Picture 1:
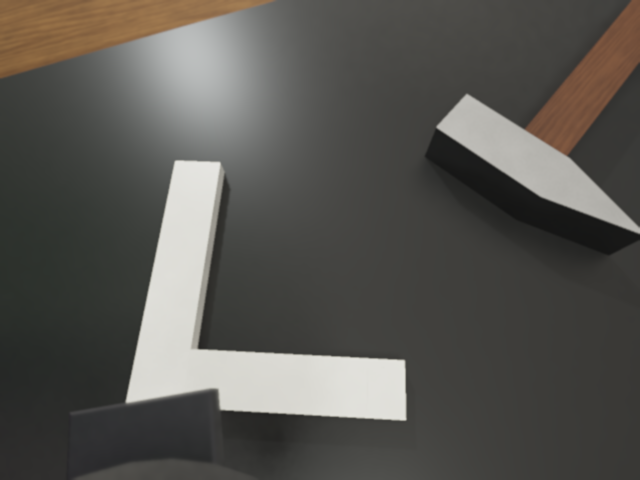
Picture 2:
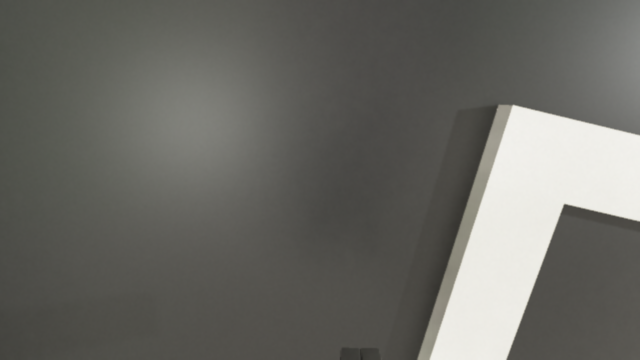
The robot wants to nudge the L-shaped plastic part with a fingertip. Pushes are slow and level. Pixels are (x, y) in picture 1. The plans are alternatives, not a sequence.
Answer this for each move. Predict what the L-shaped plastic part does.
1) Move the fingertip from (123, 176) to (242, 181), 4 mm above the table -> It slides, and turns clockwise by about 25° (seen from above).
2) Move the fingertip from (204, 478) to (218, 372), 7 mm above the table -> It slides along with almost no turn.
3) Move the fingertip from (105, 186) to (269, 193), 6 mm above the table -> It slides, and turns clockwise by about 30° (seen from above).
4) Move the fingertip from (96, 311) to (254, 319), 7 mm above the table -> It slides along with almost no turn.
